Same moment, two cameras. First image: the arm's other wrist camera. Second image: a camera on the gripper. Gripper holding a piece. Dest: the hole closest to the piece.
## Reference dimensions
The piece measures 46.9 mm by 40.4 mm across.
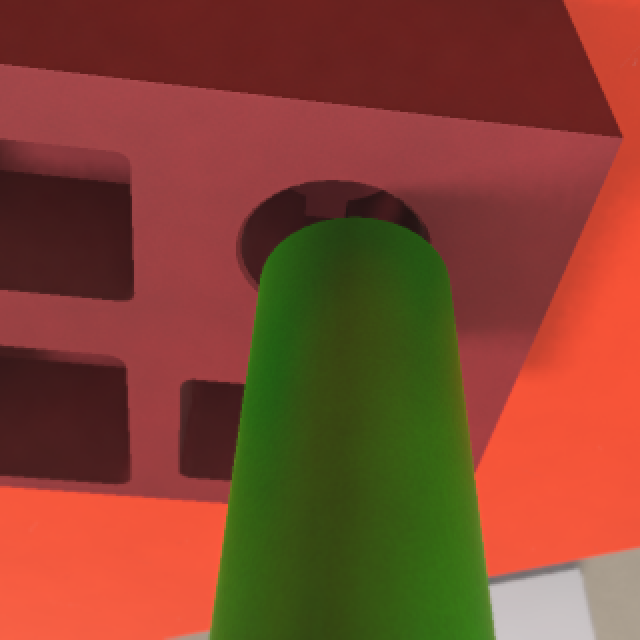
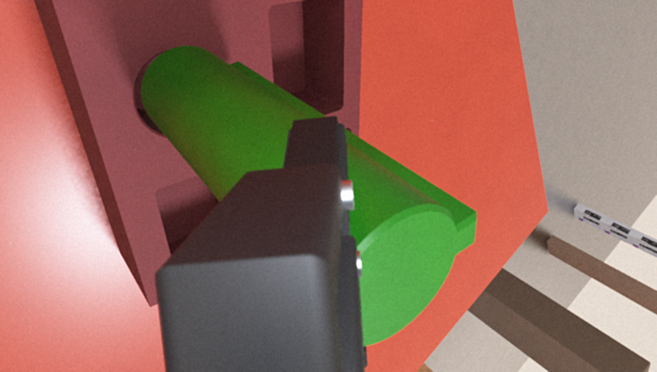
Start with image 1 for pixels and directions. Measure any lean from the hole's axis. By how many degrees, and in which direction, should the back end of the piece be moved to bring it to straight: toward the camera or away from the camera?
3°, away from the camera
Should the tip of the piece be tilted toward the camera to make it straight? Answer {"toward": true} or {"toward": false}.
{"toward": true}
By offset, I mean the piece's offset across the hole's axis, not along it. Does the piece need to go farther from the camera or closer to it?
Closer to the camera, by 1.0 mm.
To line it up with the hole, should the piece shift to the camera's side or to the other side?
the camera's side
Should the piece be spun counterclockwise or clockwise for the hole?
Clockwise
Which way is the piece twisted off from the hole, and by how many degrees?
Counterclockwise, 8°
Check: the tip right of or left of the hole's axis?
right
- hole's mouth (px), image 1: (333, 254)
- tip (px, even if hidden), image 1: (355, 286)
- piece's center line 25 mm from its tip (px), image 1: (354, 380)
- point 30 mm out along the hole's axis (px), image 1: (331, 366)
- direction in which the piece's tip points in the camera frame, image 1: [0.01, -0.58, 0.82]
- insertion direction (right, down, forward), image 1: [0.00, -0.62, 0.79]
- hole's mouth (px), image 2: (180, 95)
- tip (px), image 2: (187, 90)
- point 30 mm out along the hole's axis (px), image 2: (208, 116)
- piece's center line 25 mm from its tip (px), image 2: (208, 109)
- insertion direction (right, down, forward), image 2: [-0.60, -0.43, 0.68]
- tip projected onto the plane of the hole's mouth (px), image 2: (179, 85)
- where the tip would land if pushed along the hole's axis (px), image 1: (354, 257)
